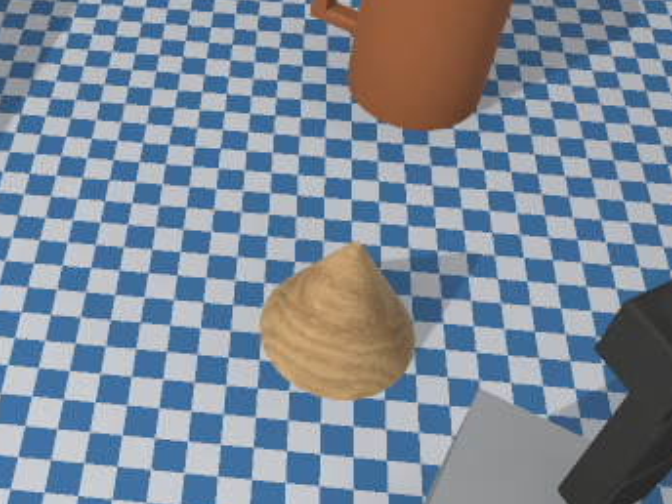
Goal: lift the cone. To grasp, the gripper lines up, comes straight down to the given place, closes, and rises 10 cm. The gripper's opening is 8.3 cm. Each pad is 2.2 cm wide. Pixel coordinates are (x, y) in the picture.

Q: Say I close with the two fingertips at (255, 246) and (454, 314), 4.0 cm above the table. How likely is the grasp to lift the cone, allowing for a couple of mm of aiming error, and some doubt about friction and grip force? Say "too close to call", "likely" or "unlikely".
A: too close to call
